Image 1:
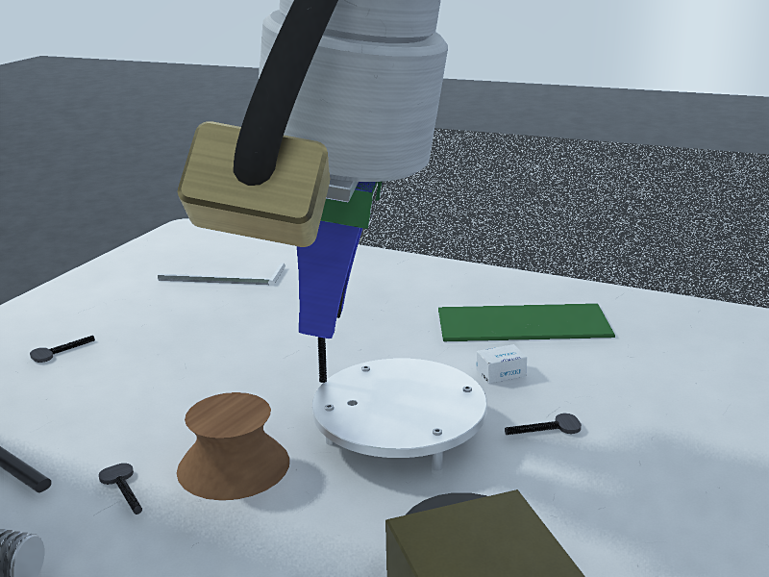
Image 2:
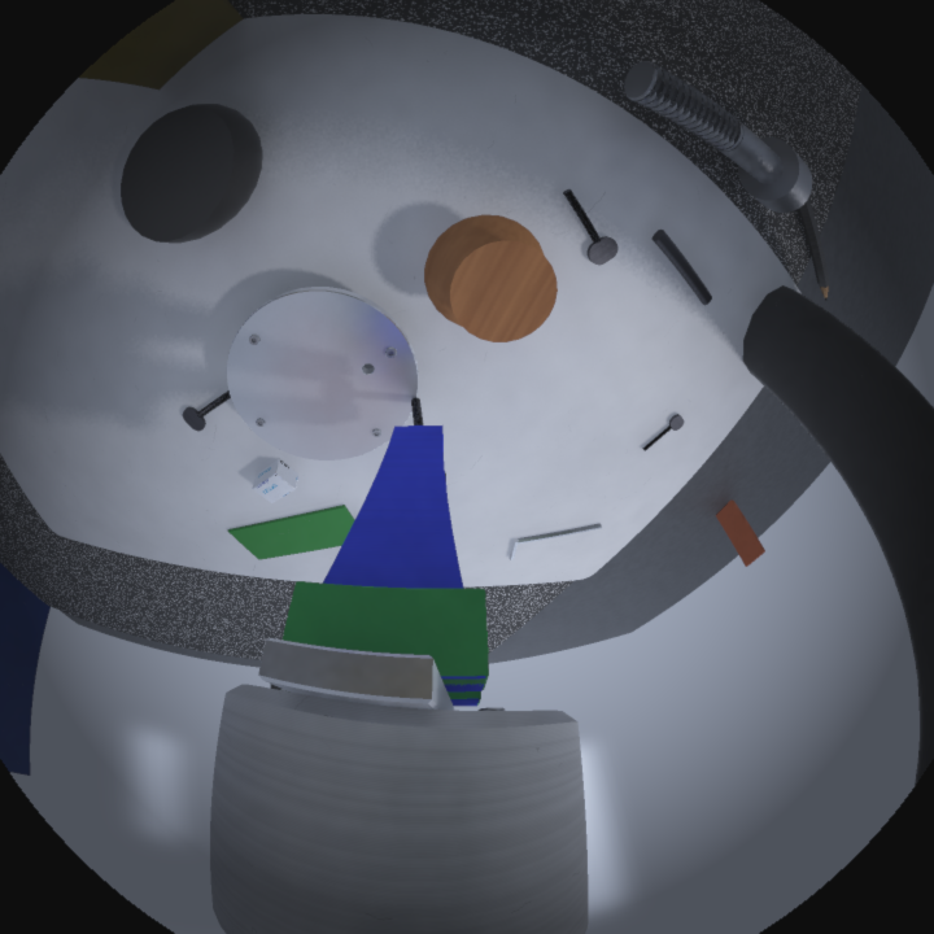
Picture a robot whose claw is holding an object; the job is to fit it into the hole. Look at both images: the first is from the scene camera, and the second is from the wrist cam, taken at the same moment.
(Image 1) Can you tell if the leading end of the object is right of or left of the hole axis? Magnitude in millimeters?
Left, 13.6 mm
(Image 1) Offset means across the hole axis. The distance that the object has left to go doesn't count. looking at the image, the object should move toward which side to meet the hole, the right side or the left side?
the right side
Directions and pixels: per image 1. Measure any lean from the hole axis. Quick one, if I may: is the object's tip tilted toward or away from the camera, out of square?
Toward
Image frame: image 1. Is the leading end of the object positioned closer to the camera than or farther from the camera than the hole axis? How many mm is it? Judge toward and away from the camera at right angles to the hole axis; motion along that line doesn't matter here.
Farther, 20.4 mm
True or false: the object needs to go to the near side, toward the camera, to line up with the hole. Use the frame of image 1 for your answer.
True
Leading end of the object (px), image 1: (323, 381)
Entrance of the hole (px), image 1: (352, 402)
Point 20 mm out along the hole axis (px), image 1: (350, 365)
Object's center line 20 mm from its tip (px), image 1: (321, 343)
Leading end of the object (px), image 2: (415, 400)
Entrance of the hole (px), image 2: (368, 369)
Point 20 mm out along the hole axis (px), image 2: (364, 397)
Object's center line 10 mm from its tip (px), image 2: (417, 416)
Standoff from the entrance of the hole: 0.8 mm
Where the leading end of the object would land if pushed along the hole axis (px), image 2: (415, 399)
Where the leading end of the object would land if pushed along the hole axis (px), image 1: (323, 382)
